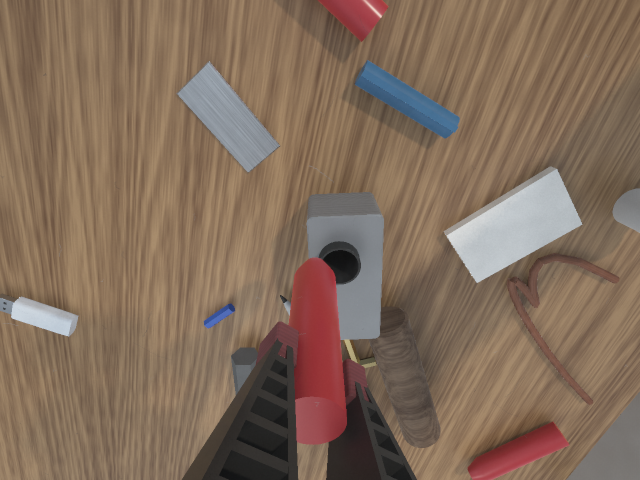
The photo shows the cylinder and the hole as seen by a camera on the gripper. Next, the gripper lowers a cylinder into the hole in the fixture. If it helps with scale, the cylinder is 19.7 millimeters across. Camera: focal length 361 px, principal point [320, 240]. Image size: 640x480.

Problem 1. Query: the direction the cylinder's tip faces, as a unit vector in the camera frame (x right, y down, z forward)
[0.00, -0.43, 0.90]

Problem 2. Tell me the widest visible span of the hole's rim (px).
38 px

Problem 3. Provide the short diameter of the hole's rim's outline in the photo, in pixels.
33 px

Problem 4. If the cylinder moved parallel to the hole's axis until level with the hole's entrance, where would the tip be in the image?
[315, 255]

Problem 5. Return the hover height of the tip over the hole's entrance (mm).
13.7 mm

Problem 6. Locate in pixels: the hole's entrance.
[339, 266]

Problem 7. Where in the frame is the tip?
[314, 267]

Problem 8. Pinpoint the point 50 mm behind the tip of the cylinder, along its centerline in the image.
[313, 333]

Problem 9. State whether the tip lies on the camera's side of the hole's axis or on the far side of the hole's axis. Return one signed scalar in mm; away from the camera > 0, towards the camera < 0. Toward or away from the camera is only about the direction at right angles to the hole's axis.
-8.0

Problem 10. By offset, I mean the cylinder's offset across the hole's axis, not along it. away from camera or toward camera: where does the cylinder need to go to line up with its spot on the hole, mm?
away from camera, 8.0 mm
